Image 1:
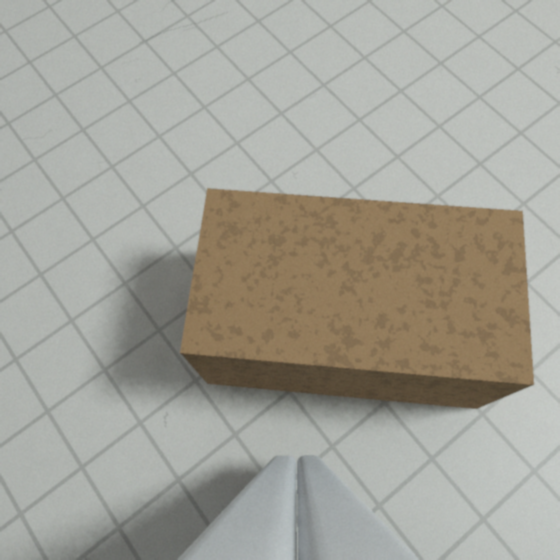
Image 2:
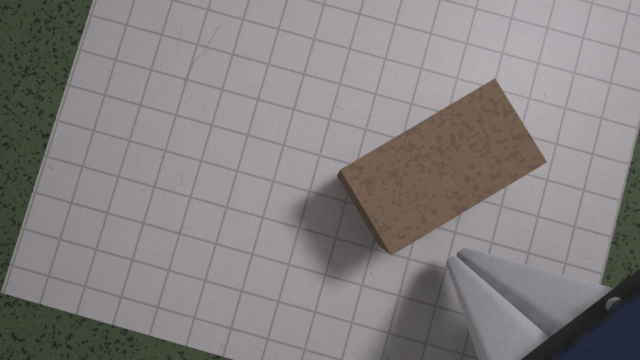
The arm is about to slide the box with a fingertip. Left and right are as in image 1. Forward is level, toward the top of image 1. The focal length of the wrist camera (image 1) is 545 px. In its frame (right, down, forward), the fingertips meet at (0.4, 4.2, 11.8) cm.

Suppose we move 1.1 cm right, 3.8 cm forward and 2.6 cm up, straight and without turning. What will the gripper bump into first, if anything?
The box

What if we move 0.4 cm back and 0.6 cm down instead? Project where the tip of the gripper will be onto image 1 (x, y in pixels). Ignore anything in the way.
(296, 494)

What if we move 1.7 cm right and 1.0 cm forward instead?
(370, 423)

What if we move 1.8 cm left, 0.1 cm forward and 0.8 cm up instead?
(207, 465)
